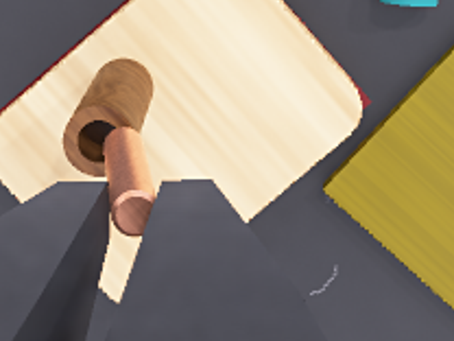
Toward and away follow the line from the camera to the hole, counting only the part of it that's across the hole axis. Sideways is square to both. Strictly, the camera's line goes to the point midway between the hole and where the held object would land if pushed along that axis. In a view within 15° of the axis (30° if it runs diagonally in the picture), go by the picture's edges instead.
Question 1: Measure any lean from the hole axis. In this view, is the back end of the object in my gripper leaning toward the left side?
No

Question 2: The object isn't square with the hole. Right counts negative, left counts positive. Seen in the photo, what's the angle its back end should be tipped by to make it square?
7.5°

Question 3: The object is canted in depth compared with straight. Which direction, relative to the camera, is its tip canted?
Away from the camera

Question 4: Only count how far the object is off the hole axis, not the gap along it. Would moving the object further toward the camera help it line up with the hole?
No

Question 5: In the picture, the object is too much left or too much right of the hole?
Too much right

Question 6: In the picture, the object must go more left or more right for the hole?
More left

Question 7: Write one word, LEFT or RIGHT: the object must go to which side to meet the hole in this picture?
LEFT
